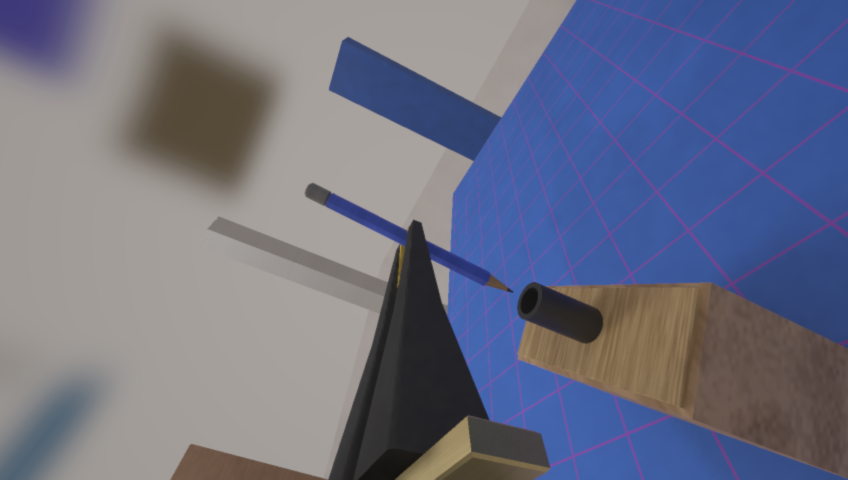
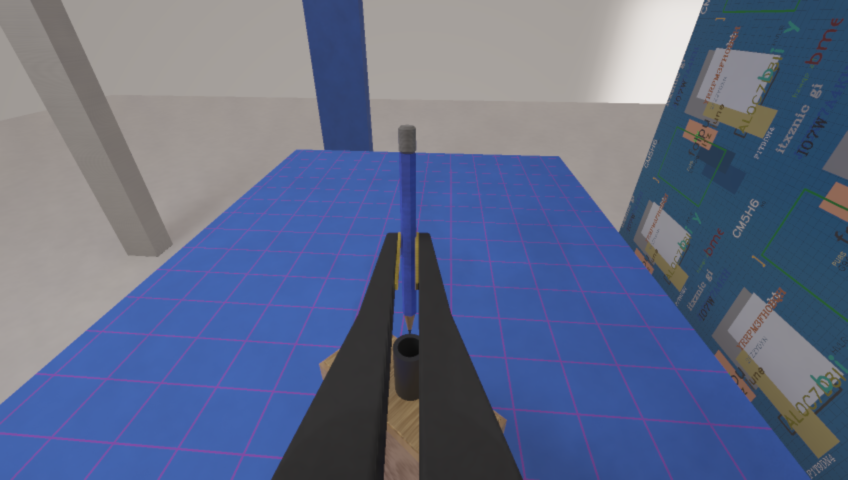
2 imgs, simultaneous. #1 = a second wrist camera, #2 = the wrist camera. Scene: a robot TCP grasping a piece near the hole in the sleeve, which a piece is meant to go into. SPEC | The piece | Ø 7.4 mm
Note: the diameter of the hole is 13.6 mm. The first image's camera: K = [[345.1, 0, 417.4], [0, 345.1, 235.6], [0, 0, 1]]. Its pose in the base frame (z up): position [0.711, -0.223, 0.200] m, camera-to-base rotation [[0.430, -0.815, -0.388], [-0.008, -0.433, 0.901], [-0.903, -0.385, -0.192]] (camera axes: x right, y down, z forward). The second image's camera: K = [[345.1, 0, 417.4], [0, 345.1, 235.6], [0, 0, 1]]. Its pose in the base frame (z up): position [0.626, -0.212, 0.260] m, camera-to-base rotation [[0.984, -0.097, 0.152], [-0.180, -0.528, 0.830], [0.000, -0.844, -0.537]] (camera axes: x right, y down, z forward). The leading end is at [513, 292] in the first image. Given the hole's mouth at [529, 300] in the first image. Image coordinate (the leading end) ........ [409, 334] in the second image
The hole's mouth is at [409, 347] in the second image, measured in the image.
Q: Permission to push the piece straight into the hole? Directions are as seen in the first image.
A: Not yet. Tilt the piece's rear end 4° toward the bottom of the picture and 5° nearer to the camera, pivoting on its leading end. Then push it straight in.

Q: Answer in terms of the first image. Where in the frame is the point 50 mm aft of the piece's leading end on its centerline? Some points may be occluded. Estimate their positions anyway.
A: [420, 245]

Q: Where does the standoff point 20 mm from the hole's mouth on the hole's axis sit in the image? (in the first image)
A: [493, 285]

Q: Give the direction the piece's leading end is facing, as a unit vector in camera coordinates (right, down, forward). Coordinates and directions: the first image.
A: [0.89, 0.45, 0.10]

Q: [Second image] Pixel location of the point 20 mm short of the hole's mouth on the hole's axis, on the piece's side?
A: [409, 321]

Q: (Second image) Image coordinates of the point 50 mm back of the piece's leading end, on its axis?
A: [408, 251]

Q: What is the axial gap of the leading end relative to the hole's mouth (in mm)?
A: 8.9 mm

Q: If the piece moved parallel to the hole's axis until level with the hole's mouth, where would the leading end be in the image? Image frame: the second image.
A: [410, 345]

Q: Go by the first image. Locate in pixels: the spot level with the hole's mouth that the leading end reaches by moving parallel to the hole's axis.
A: [528, 298]
